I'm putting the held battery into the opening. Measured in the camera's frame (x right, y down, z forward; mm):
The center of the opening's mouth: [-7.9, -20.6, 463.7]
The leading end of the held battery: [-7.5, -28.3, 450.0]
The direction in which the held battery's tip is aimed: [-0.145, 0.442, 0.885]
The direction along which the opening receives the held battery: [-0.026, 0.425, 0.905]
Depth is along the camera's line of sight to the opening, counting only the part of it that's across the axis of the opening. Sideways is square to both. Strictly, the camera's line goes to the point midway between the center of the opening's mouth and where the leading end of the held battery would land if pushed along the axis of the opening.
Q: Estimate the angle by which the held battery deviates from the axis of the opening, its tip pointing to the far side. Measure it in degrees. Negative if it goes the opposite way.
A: -1
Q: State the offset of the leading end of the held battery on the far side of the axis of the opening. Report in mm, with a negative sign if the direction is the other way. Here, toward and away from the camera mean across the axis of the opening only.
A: 1.2
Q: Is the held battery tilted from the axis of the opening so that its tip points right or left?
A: Left
